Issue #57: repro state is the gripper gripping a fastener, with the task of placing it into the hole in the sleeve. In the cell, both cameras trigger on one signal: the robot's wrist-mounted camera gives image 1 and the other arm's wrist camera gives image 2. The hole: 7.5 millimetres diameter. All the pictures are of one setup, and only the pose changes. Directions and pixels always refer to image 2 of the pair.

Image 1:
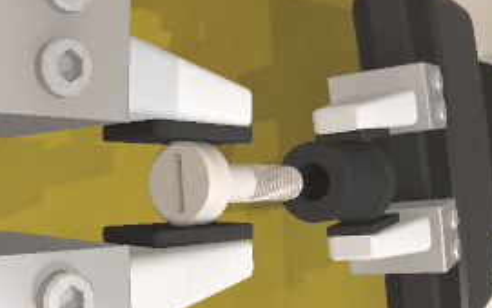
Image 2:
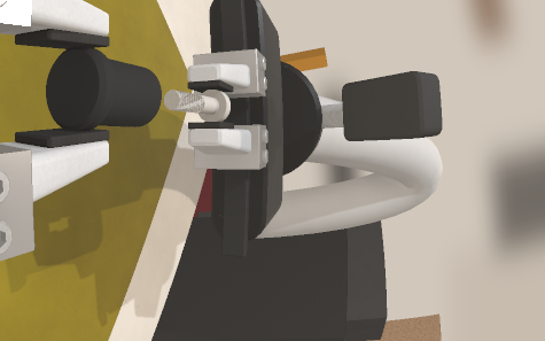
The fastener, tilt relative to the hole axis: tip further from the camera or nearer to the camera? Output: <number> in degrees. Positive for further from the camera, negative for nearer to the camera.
0
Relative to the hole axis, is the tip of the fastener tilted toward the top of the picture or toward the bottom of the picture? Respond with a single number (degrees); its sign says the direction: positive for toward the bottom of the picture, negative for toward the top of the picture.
0
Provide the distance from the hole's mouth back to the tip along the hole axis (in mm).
14 mm

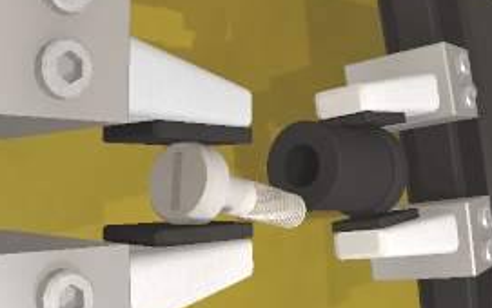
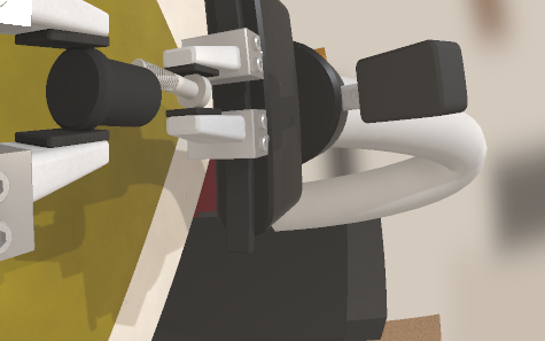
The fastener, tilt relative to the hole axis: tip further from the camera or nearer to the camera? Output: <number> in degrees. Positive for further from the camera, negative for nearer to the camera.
7
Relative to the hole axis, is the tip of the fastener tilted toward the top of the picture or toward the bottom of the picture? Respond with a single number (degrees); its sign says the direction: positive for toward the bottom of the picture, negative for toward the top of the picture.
-7
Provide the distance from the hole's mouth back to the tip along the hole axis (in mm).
1 mm

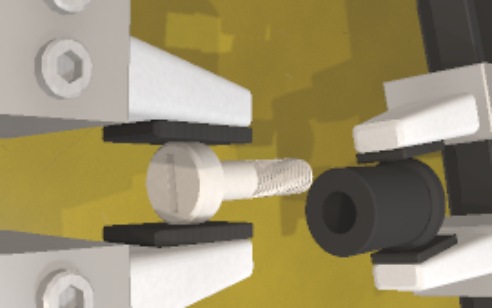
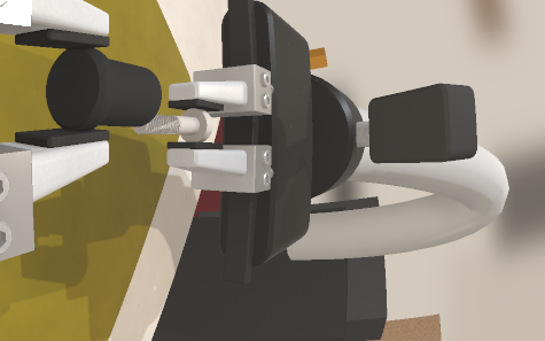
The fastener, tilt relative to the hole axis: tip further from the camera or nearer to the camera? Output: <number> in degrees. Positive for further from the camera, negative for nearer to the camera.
6
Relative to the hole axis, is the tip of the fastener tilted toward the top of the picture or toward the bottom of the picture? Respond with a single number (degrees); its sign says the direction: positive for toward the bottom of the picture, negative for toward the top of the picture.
1
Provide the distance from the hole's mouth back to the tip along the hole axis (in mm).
6 mm

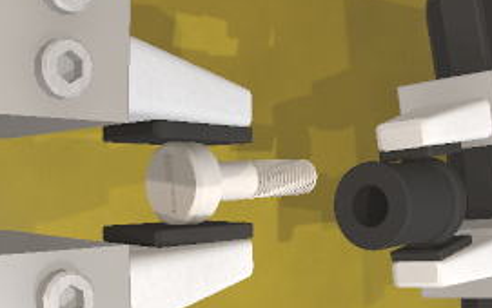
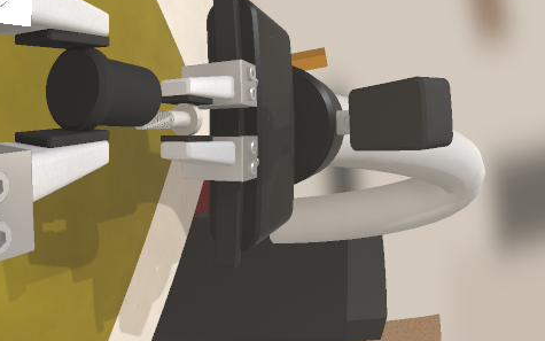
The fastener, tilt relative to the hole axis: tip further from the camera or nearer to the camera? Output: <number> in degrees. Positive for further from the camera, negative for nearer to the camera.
0
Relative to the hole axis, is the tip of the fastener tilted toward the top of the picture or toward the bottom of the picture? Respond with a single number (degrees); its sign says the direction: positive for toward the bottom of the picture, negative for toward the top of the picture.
2
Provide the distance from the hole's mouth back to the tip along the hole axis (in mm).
10 mm

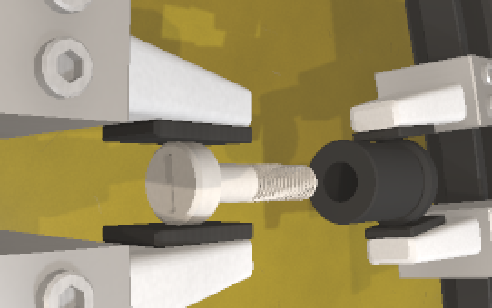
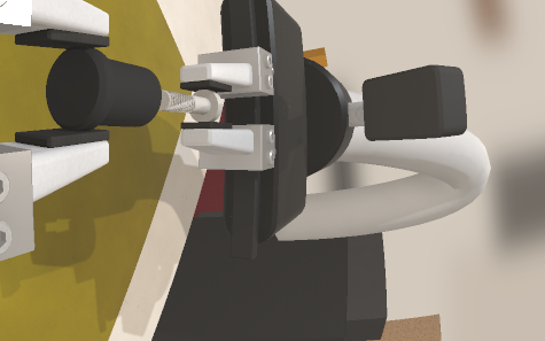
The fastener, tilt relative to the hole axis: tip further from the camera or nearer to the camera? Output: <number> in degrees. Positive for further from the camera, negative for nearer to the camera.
0
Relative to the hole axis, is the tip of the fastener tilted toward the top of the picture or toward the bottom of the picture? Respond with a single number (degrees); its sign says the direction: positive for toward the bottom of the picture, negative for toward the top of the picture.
0
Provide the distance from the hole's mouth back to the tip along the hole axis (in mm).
12 mm
